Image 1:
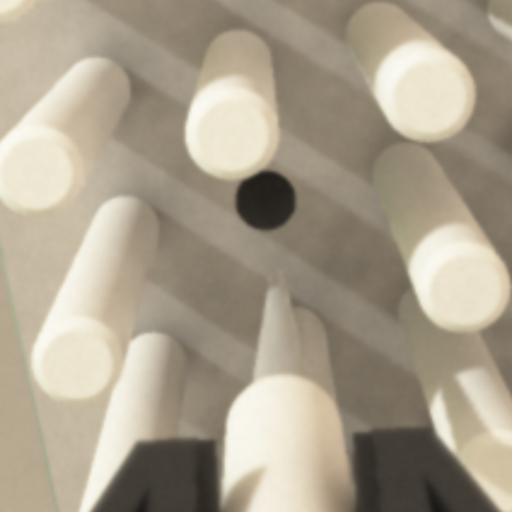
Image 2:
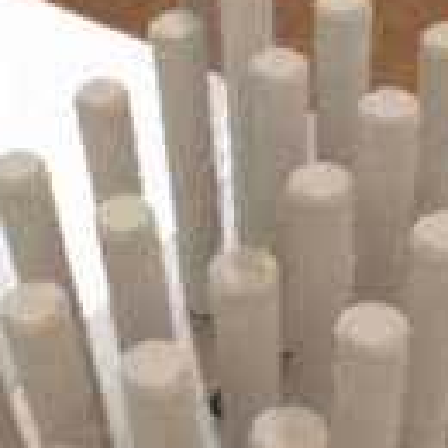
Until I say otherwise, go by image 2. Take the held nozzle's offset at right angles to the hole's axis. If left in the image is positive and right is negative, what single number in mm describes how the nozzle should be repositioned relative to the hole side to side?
+0.8 mm
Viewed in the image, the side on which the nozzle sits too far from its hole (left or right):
Right
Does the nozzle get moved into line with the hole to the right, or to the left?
left
